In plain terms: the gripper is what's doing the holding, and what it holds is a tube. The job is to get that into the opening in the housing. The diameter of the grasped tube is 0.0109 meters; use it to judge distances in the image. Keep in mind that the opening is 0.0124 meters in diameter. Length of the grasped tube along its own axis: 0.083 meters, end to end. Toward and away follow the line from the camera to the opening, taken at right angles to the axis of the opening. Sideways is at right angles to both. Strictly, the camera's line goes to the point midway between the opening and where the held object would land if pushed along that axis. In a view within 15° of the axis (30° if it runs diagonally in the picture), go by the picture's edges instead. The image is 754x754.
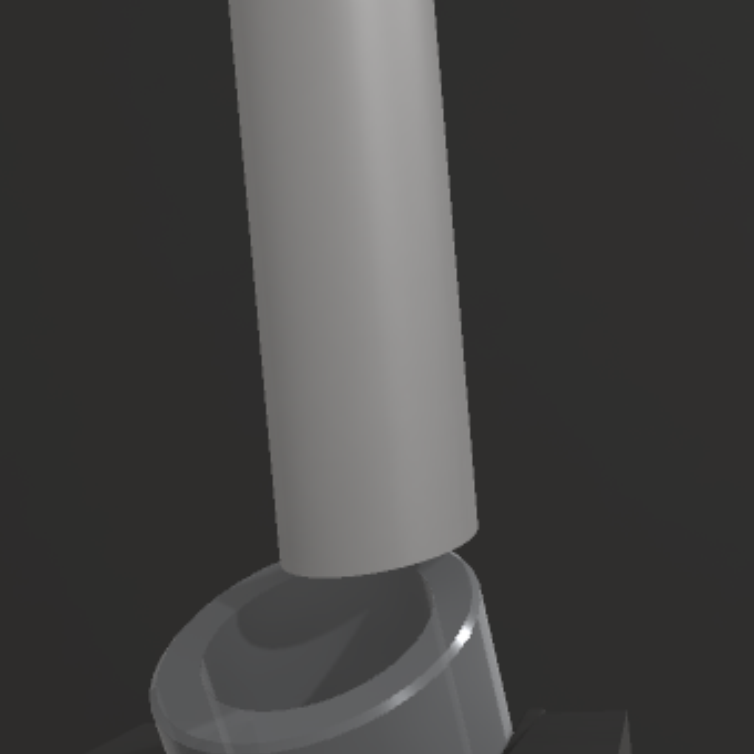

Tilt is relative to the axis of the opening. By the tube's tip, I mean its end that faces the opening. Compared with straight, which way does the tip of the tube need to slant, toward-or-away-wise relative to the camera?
Away from the camera

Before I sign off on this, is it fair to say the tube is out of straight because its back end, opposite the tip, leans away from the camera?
Yes

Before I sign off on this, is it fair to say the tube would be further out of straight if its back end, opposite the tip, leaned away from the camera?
Yes

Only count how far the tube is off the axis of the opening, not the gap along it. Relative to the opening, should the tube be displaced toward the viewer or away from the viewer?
Toward the viewer

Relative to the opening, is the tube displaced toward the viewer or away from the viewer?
Away from the viewer

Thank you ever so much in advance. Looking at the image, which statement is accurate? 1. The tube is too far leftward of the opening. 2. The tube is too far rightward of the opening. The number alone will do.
2

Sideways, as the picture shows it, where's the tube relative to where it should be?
Too far right

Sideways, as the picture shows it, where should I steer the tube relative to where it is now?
Further left

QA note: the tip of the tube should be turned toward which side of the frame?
Right
